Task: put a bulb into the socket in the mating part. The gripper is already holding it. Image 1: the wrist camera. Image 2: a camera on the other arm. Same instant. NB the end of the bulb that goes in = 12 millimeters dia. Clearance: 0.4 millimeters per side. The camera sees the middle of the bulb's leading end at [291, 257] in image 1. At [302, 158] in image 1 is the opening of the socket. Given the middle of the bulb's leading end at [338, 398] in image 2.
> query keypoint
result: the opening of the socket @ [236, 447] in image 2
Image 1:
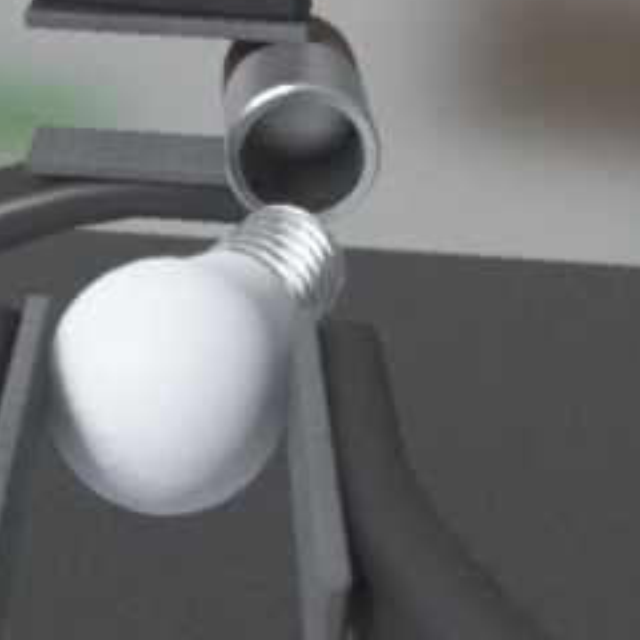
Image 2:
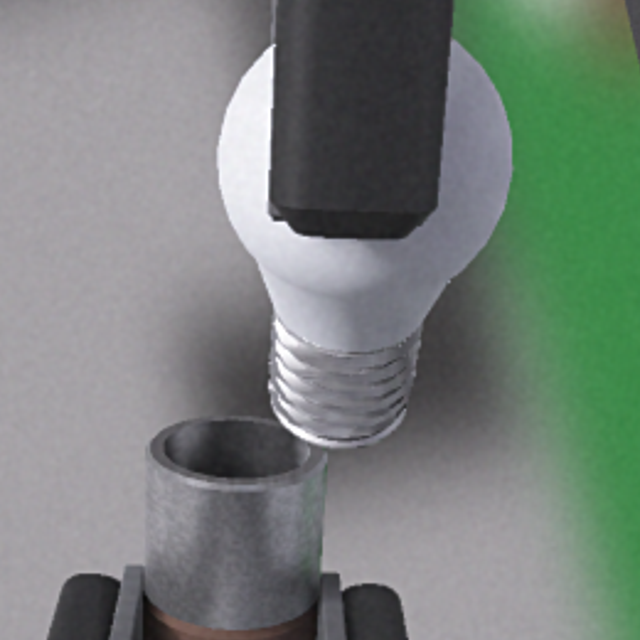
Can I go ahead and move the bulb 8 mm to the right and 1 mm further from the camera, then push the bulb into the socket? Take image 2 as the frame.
No. That move goes the wrong way. Swing the bulb's back end 28° further from the camera, pivoting on its leading end. Shift the bulb 8 mm to the left and 1 mm further from the camera. Then guide it straight in.
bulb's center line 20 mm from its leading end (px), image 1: [195, 354]
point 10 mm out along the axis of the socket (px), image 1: [309, 204]
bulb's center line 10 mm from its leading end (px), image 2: [347, 314]
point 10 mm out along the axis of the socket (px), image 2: [240, 337]
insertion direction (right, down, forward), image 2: [-0.04, 0.96, 0.29]
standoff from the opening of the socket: 5 mm
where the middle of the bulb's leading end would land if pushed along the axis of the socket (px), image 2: [334, 455]
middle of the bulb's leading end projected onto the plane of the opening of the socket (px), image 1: [288, 232]
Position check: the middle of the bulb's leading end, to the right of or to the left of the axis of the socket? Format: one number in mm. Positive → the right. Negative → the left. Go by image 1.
-2
